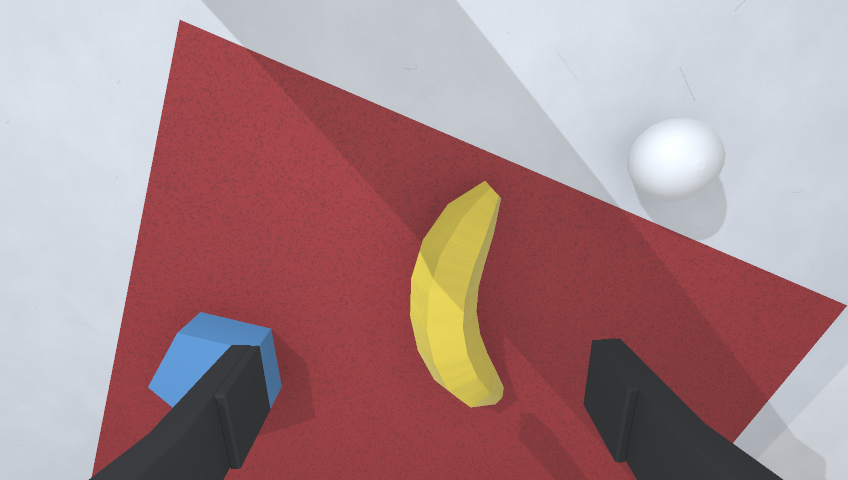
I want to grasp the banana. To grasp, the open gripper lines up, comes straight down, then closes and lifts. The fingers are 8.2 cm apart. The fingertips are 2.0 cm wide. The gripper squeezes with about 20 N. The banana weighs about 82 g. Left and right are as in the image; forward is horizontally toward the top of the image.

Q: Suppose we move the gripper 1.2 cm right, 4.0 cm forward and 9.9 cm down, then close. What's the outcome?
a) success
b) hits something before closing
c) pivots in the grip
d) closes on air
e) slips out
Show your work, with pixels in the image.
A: Open fingertips: [361, 168] and [536, 165]
Their height above the table: 1.9 cm
Way in: clear.
Between the pads: nothing. They close 0.9 cm to the side of it.
Answer: d

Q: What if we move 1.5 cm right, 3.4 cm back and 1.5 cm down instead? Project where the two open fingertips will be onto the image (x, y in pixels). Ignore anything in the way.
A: [345, 435] and [600, 431]

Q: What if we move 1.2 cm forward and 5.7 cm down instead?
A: [318, 255] and [531, 252]

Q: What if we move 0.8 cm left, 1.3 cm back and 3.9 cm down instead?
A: [289, 337] and [516, 333]

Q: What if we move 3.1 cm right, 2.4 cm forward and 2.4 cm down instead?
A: [392, 255] and [670, 251]

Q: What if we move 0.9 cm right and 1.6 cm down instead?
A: [315, 342] and [594, 338]
